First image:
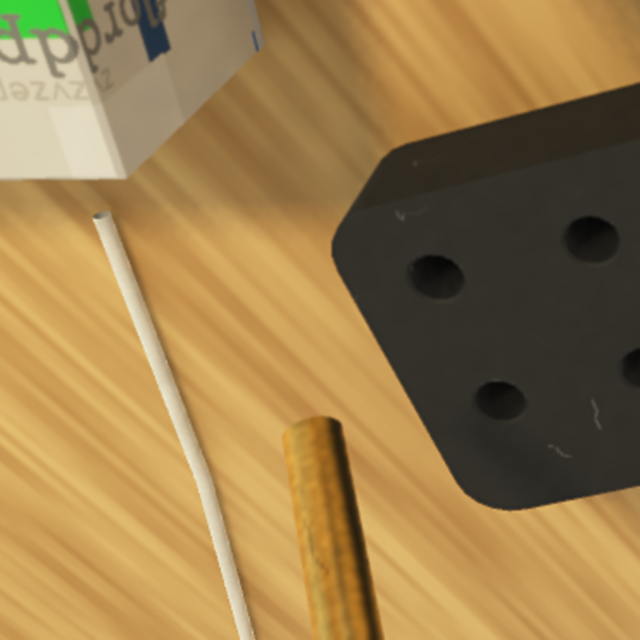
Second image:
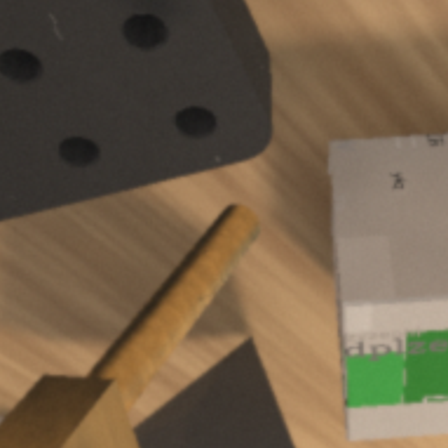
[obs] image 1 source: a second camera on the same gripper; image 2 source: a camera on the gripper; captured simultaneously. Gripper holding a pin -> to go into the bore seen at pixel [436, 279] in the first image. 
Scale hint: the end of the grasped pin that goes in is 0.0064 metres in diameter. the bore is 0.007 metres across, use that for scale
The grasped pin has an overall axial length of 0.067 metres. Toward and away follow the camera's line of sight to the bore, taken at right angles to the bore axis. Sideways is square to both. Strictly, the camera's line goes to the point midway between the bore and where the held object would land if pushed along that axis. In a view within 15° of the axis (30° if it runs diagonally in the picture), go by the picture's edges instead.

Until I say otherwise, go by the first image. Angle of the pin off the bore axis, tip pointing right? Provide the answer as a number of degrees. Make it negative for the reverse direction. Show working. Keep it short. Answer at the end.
Tip at (312, 433)
20 mm back along its center line: (341, 595)
If it were straight, that would be at (239, 574)
The difference has a component of 102.7 px right
At about 10.4 px/mm, that's 102.7 / 10.4 = 9.9 mm
Its rear end leans asin(9.9 / 20) = 30° that way, so its tip points left
So: -30

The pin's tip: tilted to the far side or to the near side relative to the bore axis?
Near side

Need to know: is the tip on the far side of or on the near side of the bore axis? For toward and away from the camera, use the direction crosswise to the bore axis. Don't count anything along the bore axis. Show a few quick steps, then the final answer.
The first image: tip at (312, 433), bore at (436, 279)
The second image: tip at (240, 223), bore at (194, 122)
Let g be the gap along the axis, d the offset away from the first image's camera, and s the offset to the right in the first image
s ≈ -5.0 mm
In the first image it looks 21.0 mm out along the axis: 0.61 g + 0.79 d + 0.02 s = 21.0
In the second image it looks 14.1 mm out along the axis: 0.73 g - 0.64 d - 0.25 s = 14.1
Solving: g = 24.5 mm, d = 7.8 mm
So: Far side

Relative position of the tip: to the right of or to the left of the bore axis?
Left
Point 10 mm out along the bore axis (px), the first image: (415, 325)
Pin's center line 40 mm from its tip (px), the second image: (86, 419)
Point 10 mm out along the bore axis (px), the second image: (192, 169)
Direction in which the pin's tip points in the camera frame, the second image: [0.35, -0.33, 0.88]
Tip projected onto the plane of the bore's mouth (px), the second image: (242, 102)
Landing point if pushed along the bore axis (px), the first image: (378, 306)

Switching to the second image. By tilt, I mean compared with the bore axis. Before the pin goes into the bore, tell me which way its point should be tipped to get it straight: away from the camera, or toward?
Toward
